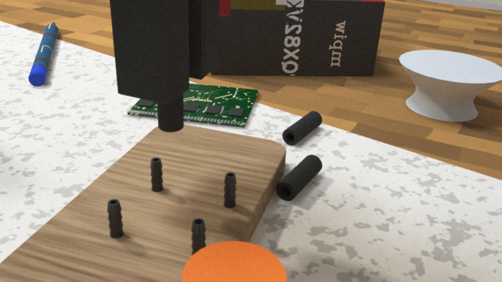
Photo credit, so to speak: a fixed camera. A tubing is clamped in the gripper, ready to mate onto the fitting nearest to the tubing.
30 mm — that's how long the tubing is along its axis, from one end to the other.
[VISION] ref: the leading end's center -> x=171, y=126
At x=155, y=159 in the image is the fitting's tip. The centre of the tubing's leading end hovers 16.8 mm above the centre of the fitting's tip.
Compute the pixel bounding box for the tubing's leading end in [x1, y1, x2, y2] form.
[158, 120, 183, 132]
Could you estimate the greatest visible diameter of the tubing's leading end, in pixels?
26
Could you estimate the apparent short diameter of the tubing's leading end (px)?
12
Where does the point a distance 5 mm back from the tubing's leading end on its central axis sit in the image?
x=170, y=115
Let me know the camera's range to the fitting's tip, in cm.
20.4 cm
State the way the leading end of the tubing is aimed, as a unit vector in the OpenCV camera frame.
[-0.05, 0.87, 0.49]
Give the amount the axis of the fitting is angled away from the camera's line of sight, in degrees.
60
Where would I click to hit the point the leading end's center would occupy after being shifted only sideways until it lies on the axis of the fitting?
x=153, y=122
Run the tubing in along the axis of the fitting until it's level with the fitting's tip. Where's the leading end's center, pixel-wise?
x=172, y=164
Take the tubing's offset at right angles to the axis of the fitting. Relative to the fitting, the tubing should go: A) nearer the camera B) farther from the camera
B
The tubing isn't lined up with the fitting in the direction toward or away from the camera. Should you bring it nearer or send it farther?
Farther
